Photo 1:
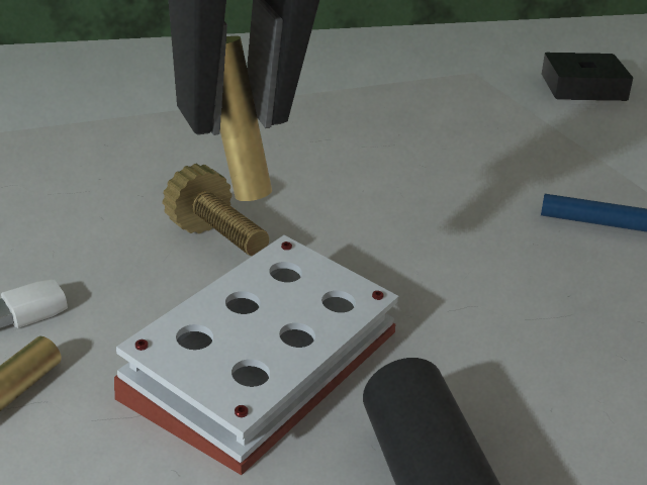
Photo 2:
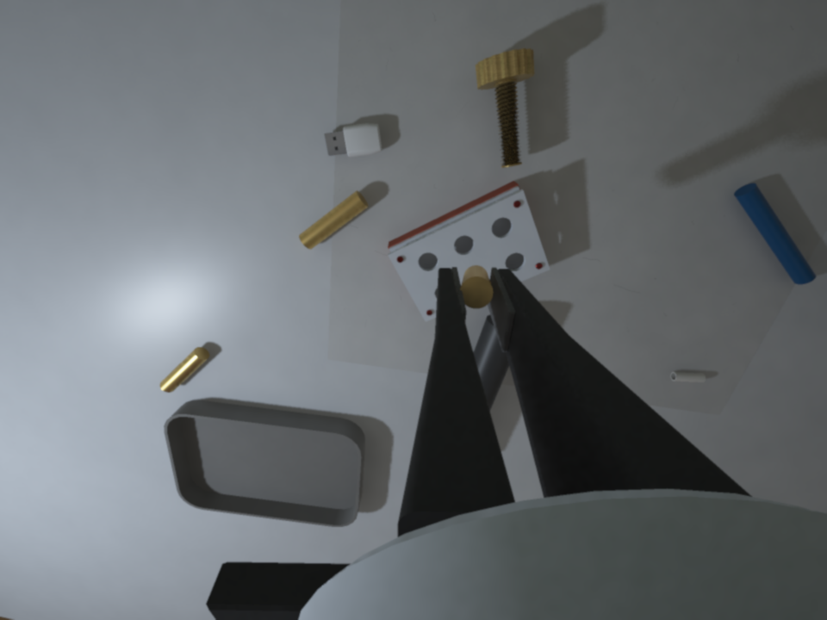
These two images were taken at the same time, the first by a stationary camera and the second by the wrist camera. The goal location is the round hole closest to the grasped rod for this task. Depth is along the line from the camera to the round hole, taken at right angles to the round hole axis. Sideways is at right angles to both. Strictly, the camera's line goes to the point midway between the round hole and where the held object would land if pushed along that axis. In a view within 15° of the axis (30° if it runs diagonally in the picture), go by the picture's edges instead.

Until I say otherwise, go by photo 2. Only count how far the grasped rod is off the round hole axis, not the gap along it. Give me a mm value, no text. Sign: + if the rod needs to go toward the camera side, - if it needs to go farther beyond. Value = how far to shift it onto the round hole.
1

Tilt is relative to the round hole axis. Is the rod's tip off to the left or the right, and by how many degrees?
The right, 2°

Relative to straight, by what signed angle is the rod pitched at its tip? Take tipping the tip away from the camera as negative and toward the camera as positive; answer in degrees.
-19°

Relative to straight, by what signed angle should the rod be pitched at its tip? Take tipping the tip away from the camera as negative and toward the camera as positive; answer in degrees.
+19°
